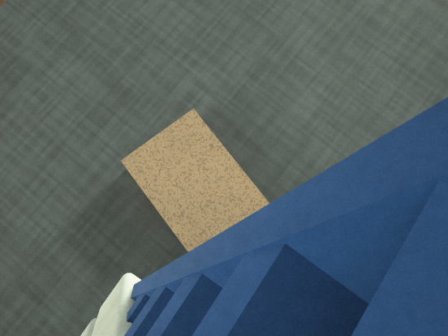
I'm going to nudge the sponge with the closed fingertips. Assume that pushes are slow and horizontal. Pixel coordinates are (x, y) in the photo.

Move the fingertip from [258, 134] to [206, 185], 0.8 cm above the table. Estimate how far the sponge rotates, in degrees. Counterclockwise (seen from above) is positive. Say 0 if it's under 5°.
0
